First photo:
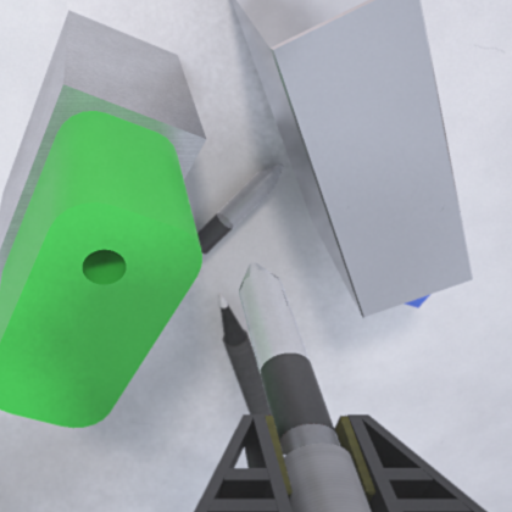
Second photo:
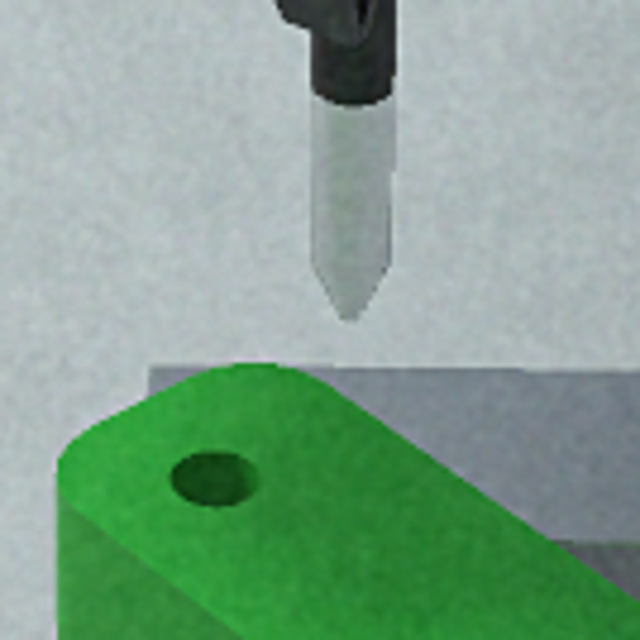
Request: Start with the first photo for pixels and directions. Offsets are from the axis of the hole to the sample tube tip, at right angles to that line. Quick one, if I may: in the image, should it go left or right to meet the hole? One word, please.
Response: left

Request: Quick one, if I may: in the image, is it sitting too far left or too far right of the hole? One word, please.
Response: right
